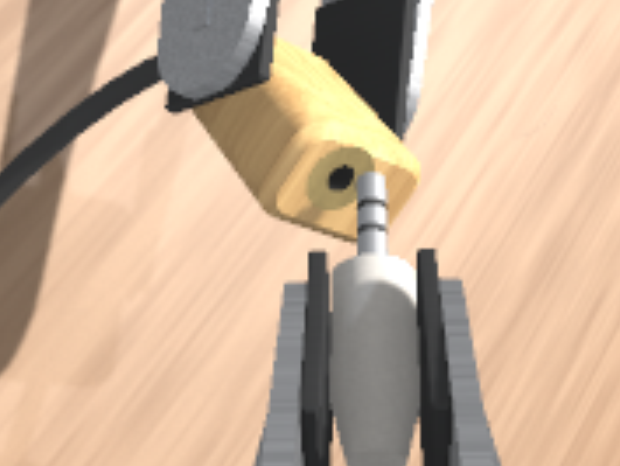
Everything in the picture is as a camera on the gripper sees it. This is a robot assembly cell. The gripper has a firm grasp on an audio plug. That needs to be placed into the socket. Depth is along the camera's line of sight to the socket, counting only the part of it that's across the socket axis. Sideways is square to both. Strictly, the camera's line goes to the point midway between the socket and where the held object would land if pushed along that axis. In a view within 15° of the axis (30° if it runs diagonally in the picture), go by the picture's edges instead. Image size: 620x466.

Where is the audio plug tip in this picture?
(371, 178)
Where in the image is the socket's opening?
(340, 178)
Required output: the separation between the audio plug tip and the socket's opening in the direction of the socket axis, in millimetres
2 mm
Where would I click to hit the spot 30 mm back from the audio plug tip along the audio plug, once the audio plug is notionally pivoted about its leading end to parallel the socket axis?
(510, 339)
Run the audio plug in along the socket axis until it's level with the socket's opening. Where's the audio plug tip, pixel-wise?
(362, 168)
